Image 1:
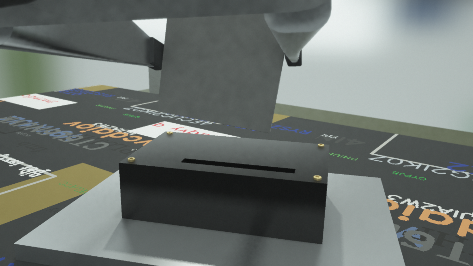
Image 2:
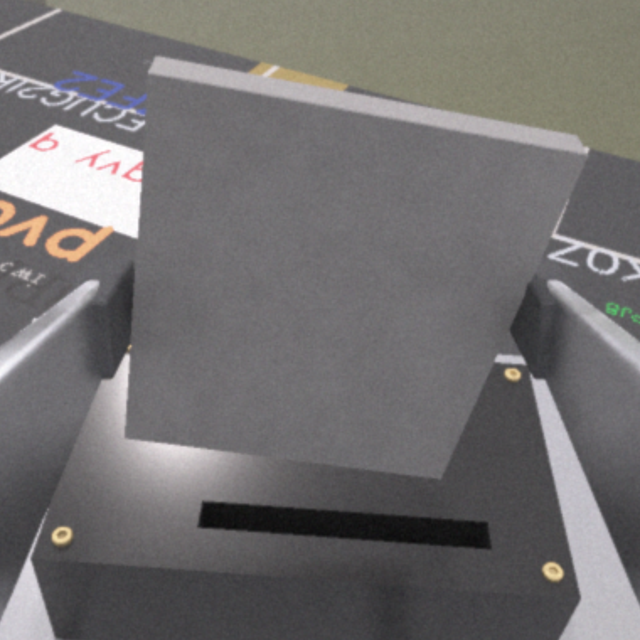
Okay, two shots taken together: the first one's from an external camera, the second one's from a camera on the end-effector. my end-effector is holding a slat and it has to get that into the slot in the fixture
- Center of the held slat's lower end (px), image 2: (286,448)
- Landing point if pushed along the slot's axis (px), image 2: (282,519)
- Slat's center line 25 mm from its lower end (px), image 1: (219,78)
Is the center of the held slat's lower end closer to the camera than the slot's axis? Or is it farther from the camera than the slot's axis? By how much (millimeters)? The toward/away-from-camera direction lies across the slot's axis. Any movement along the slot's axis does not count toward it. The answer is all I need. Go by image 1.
3.8 mm farther
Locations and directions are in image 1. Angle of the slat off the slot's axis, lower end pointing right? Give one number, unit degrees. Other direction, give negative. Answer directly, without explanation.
-7.6
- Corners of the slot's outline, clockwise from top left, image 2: (202,500), (488,521), (492,549), (196,528)
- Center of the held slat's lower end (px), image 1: (213,121)
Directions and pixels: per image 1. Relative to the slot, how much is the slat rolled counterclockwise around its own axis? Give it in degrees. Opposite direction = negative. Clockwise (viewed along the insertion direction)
2.3
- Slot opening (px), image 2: (345,524)
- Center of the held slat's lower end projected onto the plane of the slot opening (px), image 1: (213,163)
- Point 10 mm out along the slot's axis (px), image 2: (349,499)
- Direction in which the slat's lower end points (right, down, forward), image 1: [-0.15, 0.95, 0.26]
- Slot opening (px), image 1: (237,165)
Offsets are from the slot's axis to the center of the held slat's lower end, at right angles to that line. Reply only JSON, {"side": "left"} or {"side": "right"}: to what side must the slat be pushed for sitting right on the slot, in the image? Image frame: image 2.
{"side": "right"}
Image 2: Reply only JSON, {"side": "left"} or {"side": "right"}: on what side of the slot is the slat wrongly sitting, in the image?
{"side": "left"}
